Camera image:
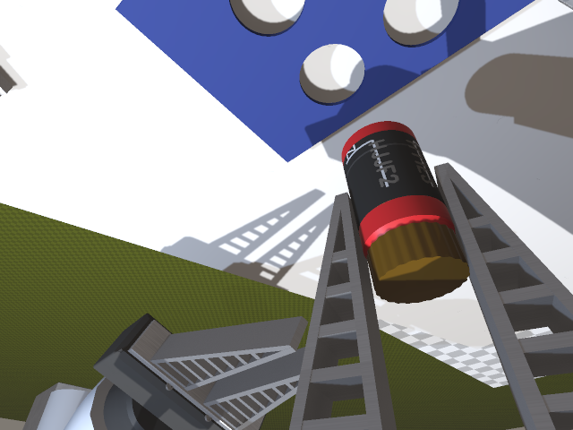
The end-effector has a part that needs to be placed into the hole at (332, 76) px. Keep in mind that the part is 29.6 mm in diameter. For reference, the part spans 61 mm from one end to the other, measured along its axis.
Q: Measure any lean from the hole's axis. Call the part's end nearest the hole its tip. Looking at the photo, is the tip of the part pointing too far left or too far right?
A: It's pointing too far left.
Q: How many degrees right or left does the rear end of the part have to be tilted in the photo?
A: 3.0° left.
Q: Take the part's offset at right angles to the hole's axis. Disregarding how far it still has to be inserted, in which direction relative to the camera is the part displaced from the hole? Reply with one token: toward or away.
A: away
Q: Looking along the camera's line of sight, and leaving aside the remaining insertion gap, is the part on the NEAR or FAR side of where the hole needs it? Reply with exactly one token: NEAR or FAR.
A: FAR
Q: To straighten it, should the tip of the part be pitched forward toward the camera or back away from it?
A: The tip should be pitched back away from the camera.
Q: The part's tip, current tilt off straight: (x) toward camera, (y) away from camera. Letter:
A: x
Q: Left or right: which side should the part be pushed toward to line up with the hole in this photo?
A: left
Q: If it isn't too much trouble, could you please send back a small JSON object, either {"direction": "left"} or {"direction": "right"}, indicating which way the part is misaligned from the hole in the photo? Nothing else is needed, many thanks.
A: {"direction": "right"}
